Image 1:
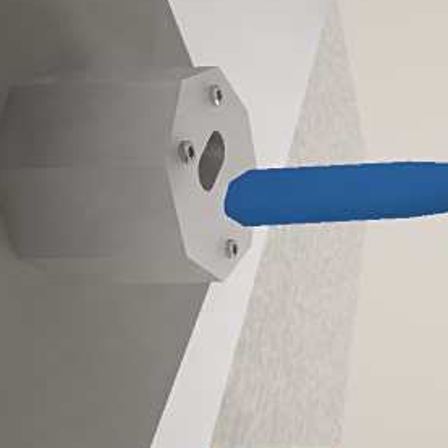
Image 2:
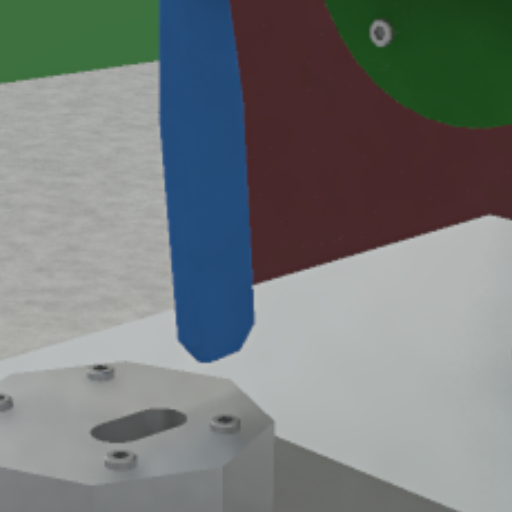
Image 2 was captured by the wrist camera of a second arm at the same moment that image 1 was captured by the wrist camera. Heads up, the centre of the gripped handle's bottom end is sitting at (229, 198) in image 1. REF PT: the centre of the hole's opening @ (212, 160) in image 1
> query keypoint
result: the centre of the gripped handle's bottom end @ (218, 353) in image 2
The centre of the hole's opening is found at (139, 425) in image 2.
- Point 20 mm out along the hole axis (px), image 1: (294, 158)
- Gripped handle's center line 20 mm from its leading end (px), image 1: (320, 193)
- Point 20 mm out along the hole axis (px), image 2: (136, 304)
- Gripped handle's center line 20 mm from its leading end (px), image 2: (210, 233)
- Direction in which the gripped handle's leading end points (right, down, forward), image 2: [0.03, 0.84, 0.54]
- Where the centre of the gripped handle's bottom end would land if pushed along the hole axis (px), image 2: (218, 405)
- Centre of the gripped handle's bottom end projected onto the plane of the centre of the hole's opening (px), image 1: (188, 199)
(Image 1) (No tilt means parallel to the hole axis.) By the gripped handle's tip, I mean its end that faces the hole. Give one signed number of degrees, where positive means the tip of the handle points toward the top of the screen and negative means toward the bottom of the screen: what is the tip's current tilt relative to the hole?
-2
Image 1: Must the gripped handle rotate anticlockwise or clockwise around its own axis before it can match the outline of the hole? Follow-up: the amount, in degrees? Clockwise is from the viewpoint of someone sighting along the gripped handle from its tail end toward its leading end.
1° clockwise
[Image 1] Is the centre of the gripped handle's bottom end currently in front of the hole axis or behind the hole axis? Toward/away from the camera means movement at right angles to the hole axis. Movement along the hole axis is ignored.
In front
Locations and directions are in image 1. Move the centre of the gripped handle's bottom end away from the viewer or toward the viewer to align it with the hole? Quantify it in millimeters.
13.0 mm away
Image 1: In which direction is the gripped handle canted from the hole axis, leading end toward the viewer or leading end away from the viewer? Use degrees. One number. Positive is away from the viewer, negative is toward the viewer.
-4
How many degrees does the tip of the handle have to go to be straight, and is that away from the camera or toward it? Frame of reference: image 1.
4°, away from the camera
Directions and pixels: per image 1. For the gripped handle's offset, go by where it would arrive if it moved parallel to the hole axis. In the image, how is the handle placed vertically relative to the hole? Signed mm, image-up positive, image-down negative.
-8.8 mm
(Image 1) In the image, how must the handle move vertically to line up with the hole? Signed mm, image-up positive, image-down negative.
+8.8 mm
